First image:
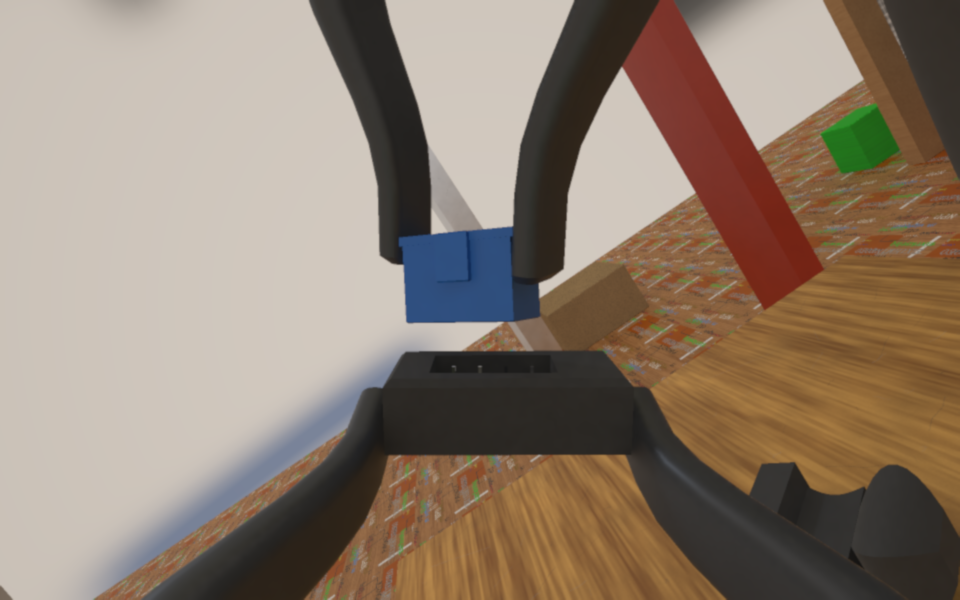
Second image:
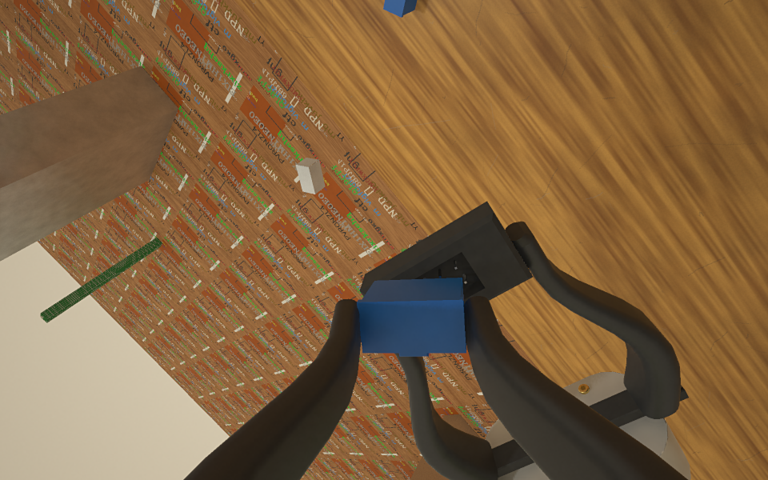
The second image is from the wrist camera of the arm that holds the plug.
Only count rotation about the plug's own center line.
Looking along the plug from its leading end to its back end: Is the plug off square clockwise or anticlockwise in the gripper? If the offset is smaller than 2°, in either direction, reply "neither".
Clockwise

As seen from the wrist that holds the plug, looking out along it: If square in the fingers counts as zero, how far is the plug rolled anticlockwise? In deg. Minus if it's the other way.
+4

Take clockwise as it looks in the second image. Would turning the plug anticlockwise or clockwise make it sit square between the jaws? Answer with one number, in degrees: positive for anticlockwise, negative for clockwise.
-4
